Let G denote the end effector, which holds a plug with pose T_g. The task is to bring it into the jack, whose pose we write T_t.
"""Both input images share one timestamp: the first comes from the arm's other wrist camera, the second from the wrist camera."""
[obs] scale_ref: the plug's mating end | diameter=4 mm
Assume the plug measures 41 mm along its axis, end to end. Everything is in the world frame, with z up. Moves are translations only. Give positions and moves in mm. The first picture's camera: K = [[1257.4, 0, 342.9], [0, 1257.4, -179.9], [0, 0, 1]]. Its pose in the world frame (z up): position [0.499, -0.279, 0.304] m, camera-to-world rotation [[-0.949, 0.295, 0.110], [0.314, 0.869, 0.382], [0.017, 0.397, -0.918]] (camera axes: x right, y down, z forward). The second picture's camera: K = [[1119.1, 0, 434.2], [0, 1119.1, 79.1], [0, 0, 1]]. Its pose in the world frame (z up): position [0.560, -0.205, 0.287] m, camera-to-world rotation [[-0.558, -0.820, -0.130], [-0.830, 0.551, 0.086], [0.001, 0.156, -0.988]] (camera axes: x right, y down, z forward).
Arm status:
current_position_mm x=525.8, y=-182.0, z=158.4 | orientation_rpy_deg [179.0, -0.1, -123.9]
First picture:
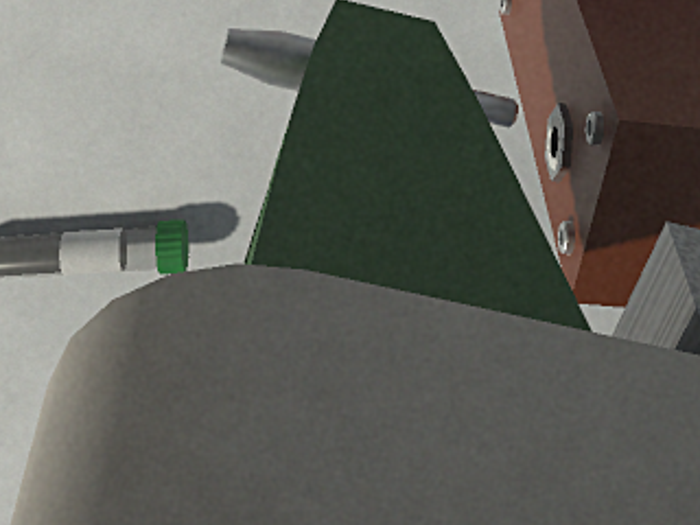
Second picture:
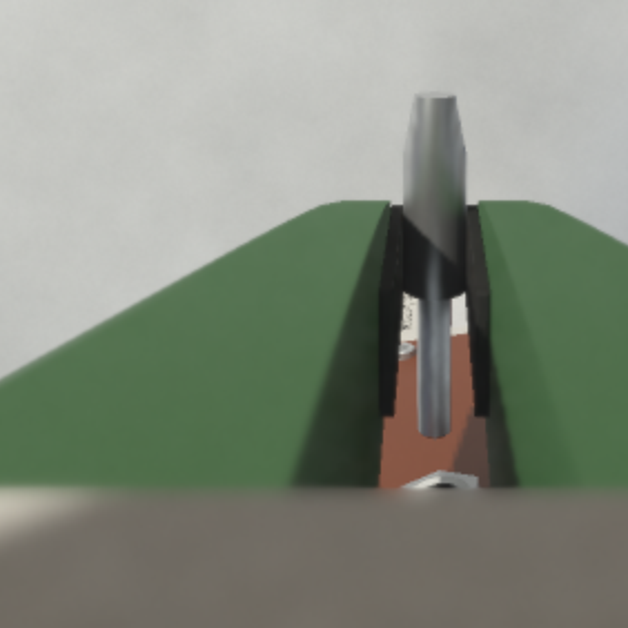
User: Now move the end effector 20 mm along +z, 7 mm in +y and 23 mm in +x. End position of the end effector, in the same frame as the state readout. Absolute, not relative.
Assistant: x=548.8, y=-175.0, z=178.4
